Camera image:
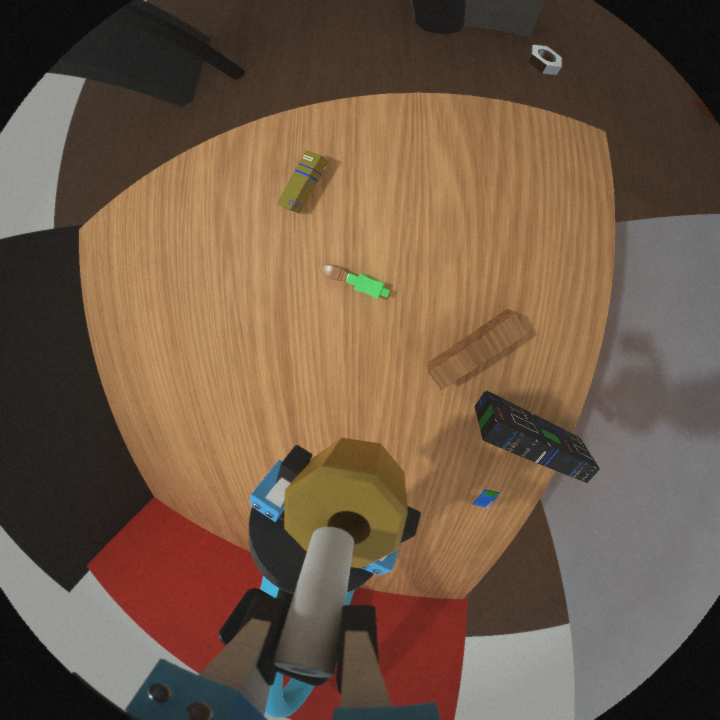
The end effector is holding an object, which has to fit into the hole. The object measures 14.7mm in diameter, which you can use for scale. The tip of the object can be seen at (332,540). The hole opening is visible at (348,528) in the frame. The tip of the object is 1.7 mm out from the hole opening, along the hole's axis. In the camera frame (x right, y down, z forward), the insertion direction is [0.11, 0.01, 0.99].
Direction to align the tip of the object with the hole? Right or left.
Right
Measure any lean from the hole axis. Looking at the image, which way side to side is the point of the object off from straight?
Left
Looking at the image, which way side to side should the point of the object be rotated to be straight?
Right
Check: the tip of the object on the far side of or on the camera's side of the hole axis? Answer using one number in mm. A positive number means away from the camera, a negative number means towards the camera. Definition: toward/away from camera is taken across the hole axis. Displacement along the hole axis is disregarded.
+6
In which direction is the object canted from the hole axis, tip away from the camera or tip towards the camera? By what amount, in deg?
11° towards
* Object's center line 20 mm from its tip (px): (322,586)
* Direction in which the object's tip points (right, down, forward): [0.07, -0.20, 0.98]
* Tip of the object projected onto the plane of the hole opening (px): (333,537)
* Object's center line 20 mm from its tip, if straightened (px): (318,577)
